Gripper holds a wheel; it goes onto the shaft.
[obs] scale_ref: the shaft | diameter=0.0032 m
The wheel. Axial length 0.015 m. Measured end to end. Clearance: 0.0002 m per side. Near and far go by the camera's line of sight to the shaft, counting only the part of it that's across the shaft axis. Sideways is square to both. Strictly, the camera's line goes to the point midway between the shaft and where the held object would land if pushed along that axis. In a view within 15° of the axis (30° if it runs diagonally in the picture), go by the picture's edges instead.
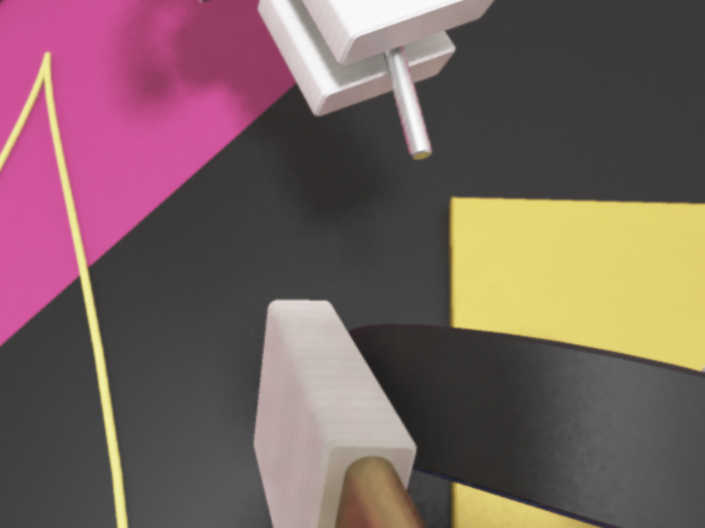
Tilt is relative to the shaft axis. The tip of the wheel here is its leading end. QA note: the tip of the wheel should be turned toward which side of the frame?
Left

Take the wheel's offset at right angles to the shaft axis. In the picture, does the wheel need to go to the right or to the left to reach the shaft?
It needs to go to the left.

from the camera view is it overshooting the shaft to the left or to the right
to the right

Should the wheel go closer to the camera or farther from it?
Farther
